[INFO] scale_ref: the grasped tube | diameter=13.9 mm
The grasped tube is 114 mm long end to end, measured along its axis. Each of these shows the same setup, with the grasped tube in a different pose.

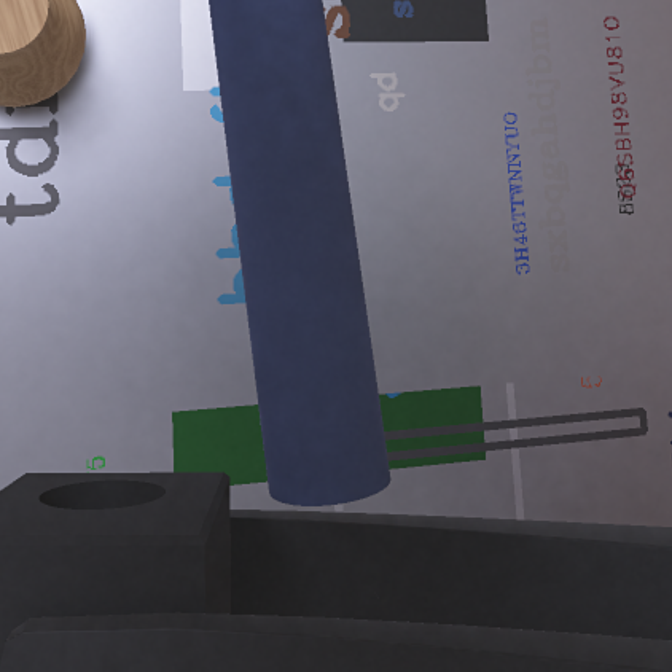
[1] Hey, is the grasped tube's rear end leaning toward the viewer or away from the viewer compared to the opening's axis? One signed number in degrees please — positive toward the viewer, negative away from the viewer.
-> 4

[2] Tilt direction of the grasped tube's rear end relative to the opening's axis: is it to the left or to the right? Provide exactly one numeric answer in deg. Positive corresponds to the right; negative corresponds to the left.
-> -7

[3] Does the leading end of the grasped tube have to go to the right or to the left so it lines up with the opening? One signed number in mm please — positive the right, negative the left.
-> -26.1

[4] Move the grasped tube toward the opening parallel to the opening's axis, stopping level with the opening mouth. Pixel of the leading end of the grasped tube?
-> (330, 494)

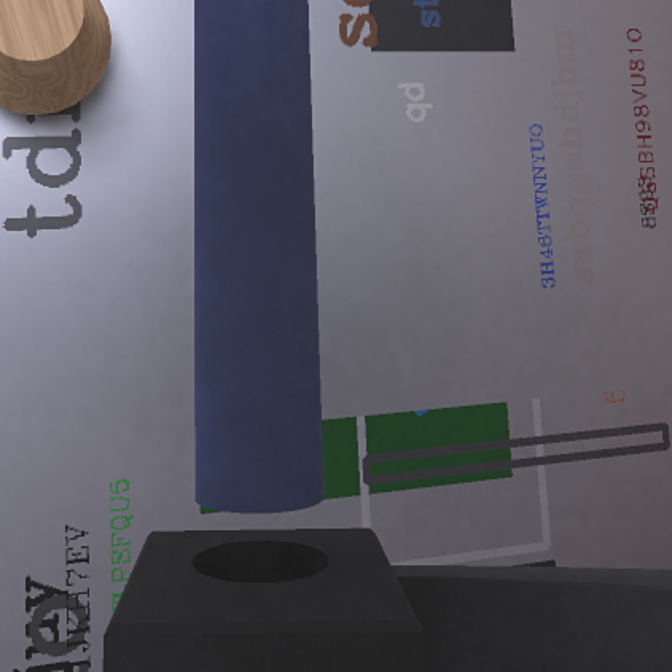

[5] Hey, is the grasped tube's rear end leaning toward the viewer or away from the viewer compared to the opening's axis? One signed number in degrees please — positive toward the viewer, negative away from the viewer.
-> 0

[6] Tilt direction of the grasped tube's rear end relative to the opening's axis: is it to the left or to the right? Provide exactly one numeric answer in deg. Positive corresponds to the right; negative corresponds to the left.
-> 0

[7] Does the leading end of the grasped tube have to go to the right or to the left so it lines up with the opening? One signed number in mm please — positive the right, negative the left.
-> 0.0

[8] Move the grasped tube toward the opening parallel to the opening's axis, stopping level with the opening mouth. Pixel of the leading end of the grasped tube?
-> (260, 560)

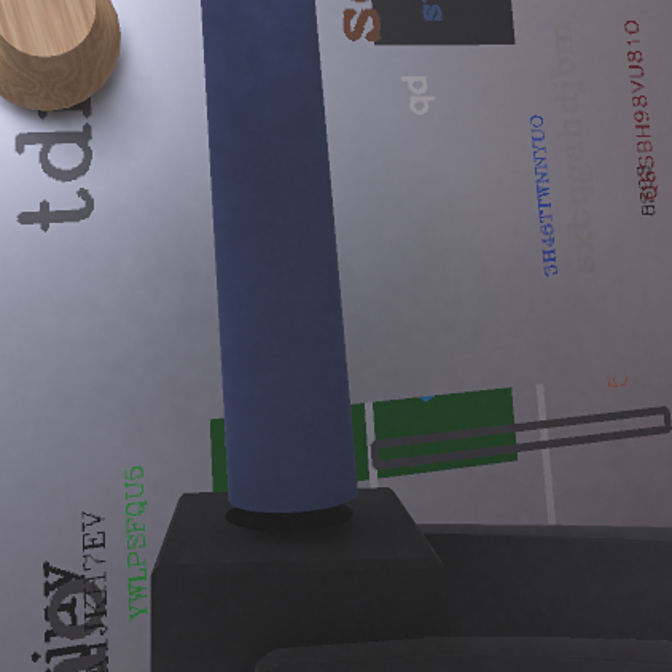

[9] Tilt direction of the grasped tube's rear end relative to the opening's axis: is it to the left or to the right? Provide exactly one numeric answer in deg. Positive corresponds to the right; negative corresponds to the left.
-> -2

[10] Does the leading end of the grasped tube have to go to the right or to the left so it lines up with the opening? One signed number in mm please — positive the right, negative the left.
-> -0.5

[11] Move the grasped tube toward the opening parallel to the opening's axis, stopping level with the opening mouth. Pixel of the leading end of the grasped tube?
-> (294, 526)
